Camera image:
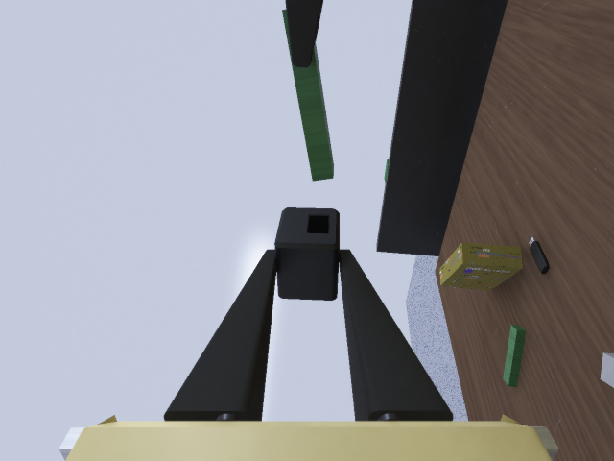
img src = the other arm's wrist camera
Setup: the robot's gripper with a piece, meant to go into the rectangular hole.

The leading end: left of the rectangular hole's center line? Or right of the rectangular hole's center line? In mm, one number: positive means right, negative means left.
2

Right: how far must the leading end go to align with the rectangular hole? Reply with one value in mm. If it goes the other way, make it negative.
-2

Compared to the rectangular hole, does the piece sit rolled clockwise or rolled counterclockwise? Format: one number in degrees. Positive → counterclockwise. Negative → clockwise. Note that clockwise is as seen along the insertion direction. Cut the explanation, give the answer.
0.0

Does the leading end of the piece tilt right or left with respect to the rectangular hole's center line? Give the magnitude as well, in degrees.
9.6 degrees right

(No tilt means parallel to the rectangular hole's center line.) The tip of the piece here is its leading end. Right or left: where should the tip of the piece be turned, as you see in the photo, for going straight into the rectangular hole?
left

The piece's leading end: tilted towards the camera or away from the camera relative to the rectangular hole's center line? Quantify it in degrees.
5.4 degrees towards

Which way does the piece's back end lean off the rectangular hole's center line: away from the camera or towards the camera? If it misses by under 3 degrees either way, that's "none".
Away

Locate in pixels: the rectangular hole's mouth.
(318, 223)

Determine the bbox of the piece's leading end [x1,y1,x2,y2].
[312, 166, 334, 181]

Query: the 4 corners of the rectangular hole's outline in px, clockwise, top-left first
(309, 214), (328, 215), (328, 233), (307, 232)

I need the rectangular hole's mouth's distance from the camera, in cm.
16.9 cm

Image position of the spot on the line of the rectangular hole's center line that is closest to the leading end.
(319, 173)

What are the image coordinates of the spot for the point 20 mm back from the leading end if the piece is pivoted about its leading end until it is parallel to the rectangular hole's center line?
(324, 124)

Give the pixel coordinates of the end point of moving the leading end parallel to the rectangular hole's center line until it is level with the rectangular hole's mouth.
(322, 223)
